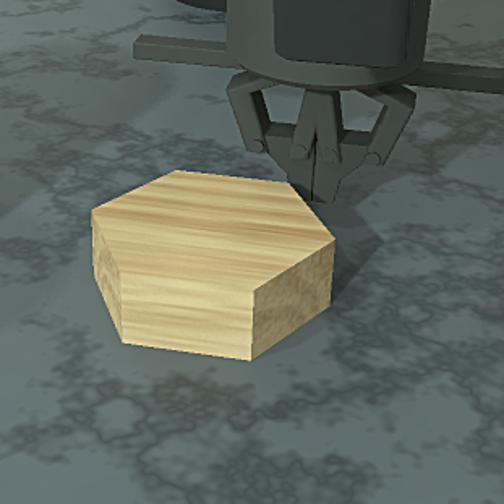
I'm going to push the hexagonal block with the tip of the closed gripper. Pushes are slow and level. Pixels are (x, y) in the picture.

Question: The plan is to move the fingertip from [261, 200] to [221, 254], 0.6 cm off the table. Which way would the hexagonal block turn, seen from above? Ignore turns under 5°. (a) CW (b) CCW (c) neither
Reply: c
